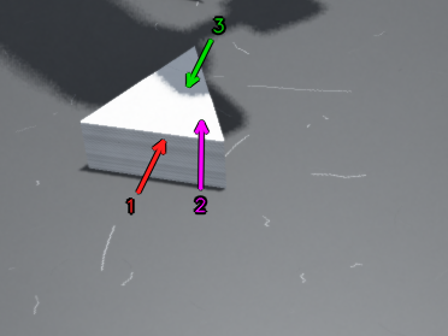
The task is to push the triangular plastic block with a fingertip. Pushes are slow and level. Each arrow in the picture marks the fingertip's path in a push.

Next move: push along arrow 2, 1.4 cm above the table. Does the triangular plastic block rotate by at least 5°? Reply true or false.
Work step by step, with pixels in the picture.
The push goes from (200, 188) to (201, 122).
In the picture, it goes mostly up.
The center of mass is at (169, 123).
The push's line passes right of the center of mass.
Pushing up, right of the center of mass, turns it counterclockwise.
Answer: true
